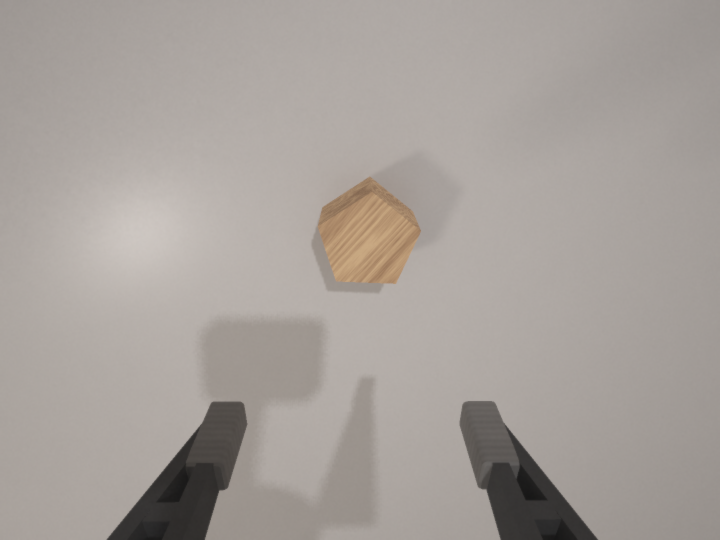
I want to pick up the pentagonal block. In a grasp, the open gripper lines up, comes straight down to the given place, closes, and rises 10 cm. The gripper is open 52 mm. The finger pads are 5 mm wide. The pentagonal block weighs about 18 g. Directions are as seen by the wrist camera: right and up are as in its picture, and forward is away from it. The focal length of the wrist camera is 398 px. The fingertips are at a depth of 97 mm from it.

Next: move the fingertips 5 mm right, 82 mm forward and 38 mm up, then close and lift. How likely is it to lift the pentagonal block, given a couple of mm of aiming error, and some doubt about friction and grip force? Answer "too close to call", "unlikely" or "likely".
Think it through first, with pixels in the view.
Open fingertips: (310, 263) and (426, 263)
Their height above the table: 17 mm
Way in: clear.
The fingers overlap it by 9 mm from their tips.
Width at the pads: 30 mm
Once gripped, the pads press on it about 20° from head-on.
Weight: about 18 g
Center of mass: (367, 233), 13 mm horizontally from the middle of where it's gripped
The pads can hold that.
Answer: likely

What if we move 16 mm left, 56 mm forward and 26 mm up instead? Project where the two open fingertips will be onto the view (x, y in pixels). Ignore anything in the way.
(245, 291) and (381, 292)

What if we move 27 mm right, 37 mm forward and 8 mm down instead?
(357, 397) and (511, 397)

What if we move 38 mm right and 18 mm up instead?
(403, 337) and (615, 337)

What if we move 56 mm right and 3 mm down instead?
(475, 424) and (687, 424)

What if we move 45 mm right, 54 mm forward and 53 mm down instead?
(406, 501) and (543, 501)

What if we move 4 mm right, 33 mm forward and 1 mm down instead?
(288, 380) and (447, 380)

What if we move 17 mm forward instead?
(261, 391) and (443, 391)

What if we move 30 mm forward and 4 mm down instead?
(273, 392) and (436, 392)
